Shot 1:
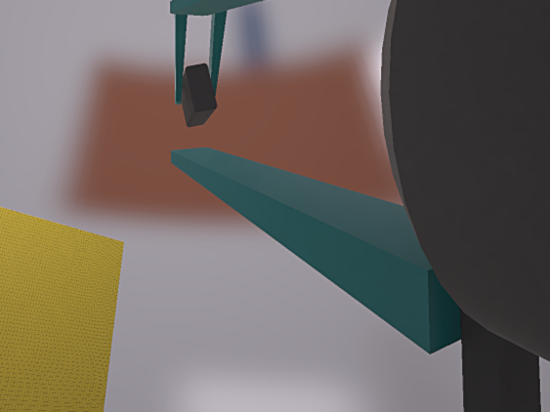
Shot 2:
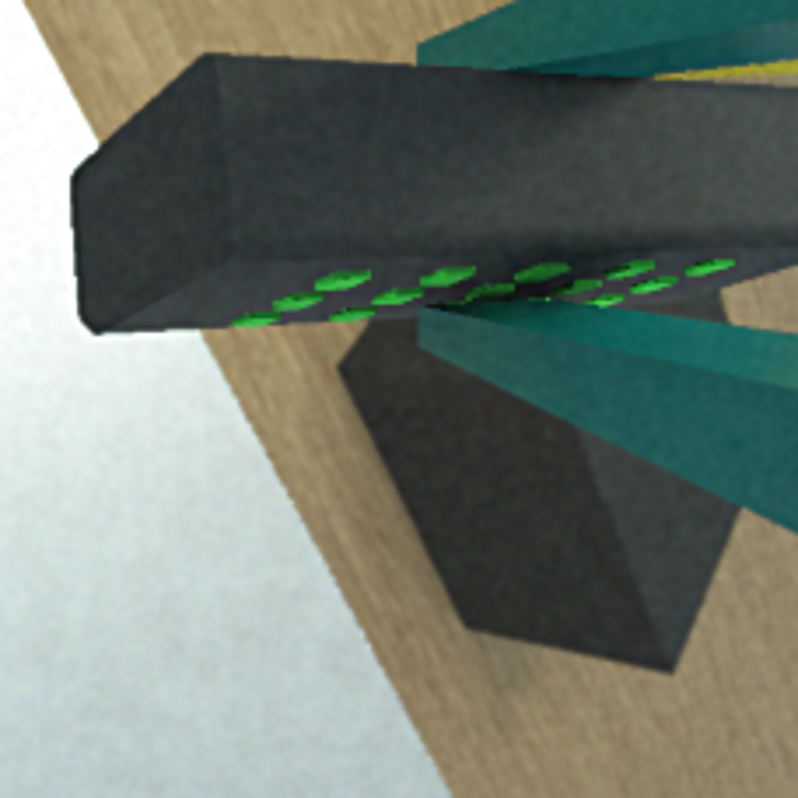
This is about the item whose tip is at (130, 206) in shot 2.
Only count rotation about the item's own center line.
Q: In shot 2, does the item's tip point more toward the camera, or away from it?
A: Toward
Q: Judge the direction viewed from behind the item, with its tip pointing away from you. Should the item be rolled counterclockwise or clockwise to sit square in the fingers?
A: Counterclockwise
